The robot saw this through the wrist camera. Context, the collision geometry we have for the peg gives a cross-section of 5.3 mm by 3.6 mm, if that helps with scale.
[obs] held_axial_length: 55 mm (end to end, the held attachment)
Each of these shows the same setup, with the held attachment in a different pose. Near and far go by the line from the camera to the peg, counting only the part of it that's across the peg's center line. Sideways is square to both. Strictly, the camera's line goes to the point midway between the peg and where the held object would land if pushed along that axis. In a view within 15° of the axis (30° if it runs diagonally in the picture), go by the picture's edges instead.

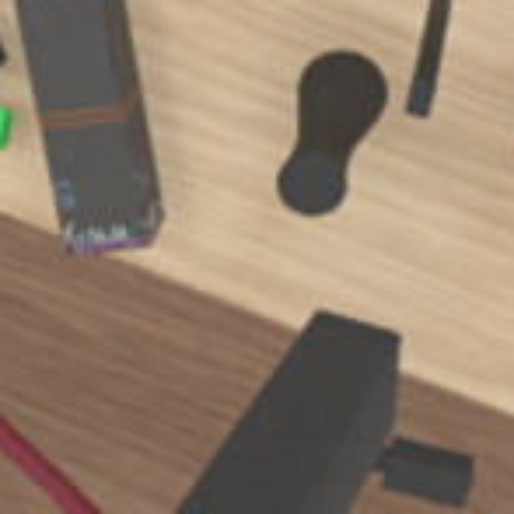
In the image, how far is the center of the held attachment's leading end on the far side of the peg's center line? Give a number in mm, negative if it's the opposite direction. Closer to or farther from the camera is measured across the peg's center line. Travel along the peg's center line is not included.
-2.0
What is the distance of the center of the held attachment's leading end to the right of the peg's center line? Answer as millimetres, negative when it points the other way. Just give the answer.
-0.8
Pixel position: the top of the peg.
(420, 99)
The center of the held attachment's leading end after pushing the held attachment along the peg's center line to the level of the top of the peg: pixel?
(417, 84)

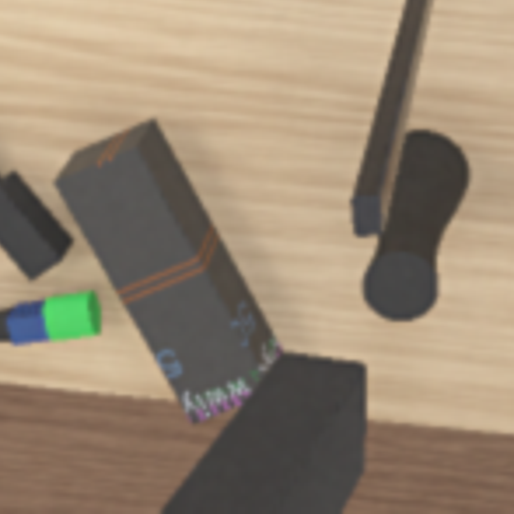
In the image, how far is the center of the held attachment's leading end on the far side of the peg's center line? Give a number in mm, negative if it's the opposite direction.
1.5
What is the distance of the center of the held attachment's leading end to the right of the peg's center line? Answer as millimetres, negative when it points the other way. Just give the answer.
0.4
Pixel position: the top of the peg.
(366, 216)
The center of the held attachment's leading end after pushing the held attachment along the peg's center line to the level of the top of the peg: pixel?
(367, 228)

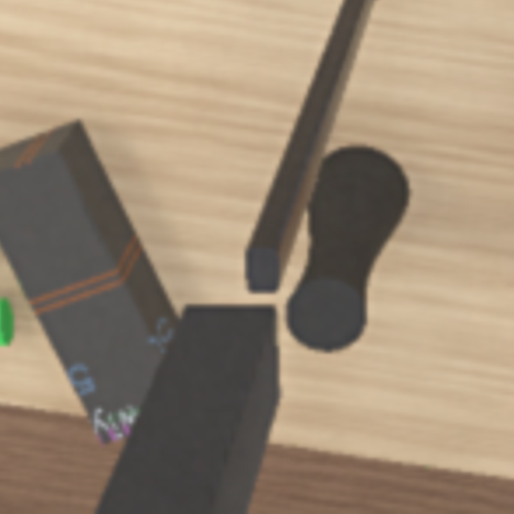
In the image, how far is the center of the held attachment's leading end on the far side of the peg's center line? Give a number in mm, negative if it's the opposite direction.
0.0
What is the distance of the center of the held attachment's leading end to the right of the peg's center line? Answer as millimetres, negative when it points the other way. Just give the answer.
0.0
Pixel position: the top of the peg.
(262, 270)
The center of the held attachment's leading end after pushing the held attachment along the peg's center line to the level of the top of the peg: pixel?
(262, 270)

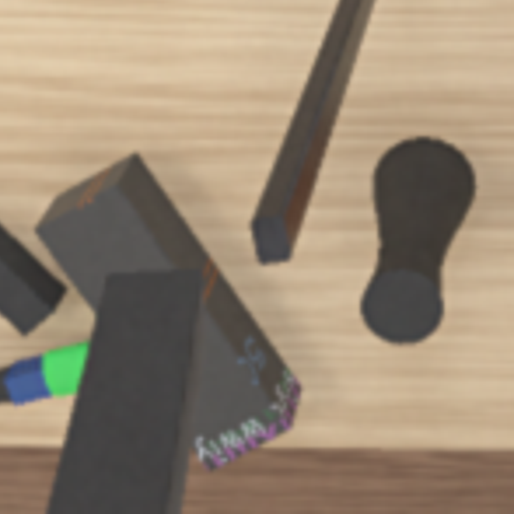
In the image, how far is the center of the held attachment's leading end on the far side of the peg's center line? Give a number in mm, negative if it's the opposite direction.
3.9
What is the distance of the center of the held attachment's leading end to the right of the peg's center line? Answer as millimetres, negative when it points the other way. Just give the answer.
-7.5
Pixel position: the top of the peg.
(270, 240)
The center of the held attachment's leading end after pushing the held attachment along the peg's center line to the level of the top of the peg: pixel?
(187, 246)

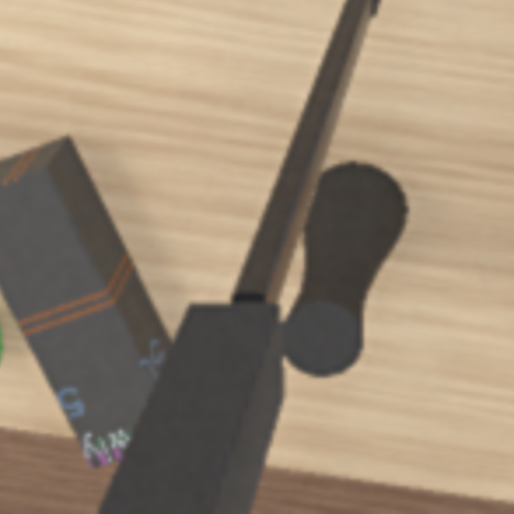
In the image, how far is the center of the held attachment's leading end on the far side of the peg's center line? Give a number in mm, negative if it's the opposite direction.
0.0
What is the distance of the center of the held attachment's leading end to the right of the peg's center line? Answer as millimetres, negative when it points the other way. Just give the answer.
0.0
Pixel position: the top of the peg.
(248, 316)
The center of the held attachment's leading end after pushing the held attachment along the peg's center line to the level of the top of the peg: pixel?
(248, 317)

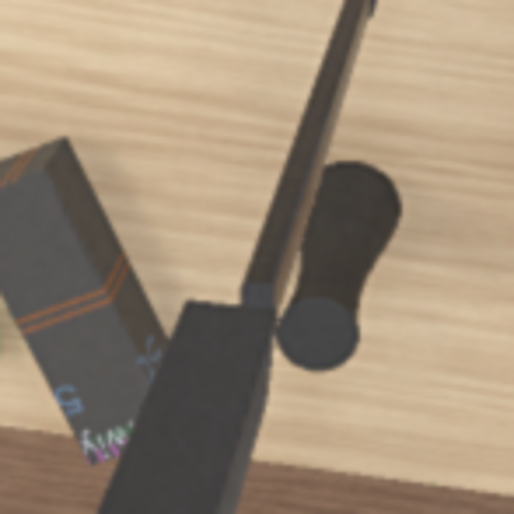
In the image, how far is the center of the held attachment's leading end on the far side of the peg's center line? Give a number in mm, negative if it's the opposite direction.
-1.4
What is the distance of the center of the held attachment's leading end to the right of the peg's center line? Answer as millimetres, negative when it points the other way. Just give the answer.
-1.4
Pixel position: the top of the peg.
(257, 306)
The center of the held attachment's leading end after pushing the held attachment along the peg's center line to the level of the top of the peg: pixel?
(248, 290)
